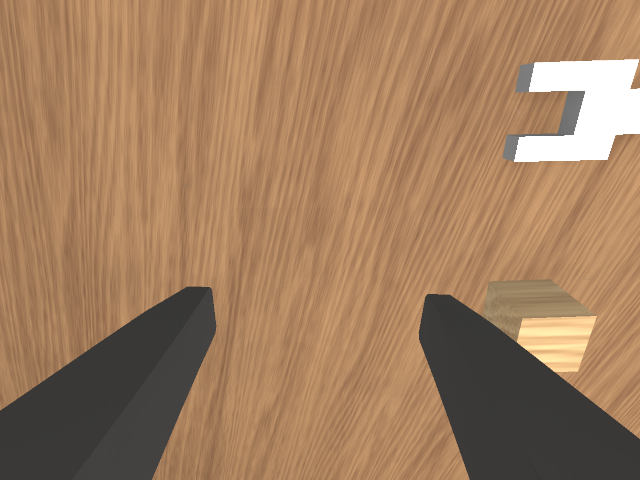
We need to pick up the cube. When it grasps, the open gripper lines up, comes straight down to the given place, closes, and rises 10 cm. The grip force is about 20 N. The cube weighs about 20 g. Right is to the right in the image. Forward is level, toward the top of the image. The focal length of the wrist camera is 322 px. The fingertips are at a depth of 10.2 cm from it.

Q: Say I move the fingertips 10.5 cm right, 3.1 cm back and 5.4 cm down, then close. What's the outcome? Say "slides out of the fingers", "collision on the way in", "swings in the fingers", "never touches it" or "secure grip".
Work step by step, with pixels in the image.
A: Open fingertips: [461, 298] and [591, 302]
Their height above the table: 1.1 cm
Way in: clear.
The fingers overlap it by 2.1 cm from their tips.
Width at the pads: 3.2 cm
Once gripped, the pads press on it head-on.
Weight: about 20 g
Center of mass: [530, 323], 1.2 cm horizontally from the middle of where it's gripped
The pads can hold that.
Answer: secure grip

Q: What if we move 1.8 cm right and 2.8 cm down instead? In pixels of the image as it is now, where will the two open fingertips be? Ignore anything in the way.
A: [280, 266] and [446, 271]

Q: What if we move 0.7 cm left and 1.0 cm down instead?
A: [202, 290] and [392, 296]

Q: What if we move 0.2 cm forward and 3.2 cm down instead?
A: [238, 257] and [400, 262]

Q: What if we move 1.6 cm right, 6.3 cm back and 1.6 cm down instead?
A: [281, 405] and [430, 410]

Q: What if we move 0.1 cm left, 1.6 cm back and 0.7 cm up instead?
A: [211, 361] and [420, 368]

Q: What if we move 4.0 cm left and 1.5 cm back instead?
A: [102, 345] and [297, 351]

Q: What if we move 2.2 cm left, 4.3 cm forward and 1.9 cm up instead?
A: [55, 190] and [365, 200]
